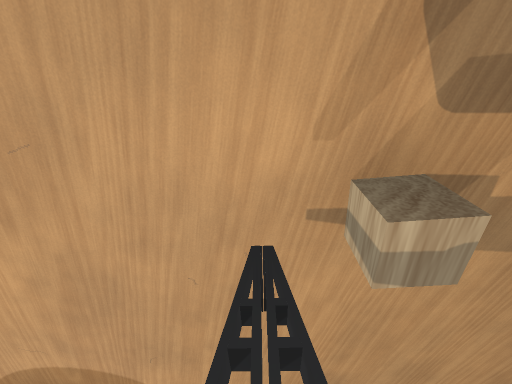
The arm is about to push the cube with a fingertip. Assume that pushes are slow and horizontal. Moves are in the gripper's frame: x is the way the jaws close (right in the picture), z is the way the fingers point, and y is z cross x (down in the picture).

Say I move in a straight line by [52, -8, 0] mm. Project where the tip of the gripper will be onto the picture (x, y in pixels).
[411, 231]

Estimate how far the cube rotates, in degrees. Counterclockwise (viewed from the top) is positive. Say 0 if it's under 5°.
-20

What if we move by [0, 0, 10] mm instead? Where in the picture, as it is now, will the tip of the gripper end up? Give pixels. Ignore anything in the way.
[261, 234]

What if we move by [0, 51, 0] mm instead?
[264, 330]

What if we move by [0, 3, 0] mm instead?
[262, 256]
